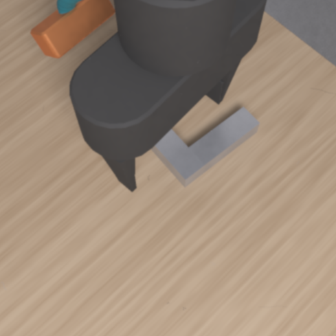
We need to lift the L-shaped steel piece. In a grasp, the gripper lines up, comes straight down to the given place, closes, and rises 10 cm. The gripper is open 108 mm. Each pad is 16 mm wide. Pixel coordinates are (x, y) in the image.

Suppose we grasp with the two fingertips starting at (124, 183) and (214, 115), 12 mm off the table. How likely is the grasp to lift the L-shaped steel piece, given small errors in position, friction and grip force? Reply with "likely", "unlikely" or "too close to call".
likely
